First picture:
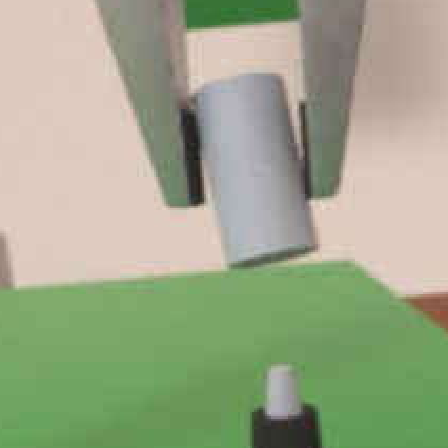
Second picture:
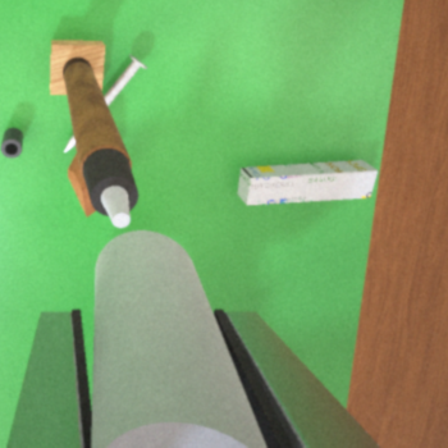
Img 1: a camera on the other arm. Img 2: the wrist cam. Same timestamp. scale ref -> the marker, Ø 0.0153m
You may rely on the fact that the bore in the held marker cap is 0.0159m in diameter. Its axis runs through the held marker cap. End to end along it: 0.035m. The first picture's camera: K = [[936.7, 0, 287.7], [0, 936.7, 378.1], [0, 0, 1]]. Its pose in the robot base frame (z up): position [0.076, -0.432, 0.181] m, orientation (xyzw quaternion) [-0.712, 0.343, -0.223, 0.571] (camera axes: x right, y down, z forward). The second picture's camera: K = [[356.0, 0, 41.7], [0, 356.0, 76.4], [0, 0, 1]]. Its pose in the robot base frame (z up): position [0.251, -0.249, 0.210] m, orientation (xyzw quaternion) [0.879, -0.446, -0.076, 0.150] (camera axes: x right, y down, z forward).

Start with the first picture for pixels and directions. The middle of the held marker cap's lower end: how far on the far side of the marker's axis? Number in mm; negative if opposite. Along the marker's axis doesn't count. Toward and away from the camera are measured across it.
+5.6

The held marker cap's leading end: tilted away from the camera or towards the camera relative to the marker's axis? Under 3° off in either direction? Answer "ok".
towards

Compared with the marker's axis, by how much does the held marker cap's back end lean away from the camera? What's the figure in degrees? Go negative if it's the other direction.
+13

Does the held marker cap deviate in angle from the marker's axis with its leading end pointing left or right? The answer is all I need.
right

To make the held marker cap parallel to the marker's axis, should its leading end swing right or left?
left
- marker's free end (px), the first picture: (280, 368)
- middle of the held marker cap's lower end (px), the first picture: (273, 258)
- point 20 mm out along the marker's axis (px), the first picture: (272, 270)
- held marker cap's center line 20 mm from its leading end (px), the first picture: (252, 162)
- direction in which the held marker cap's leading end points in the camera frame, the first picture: [0.21, 0.98, 0.02]
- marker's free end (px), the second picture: (121, 220)
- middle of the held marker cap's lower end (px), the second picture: (144, 275)
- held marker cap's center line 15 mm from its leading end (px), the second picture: (156, 339)
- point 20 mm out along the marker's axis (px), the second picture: (141, 289)
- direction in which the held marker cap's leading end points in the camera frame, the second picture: [0.16, -0.12, 0.98]
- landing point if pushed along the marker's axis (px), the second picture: (121, 202)
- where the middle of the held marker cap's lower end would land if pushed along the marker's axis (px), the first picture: (281, 362)
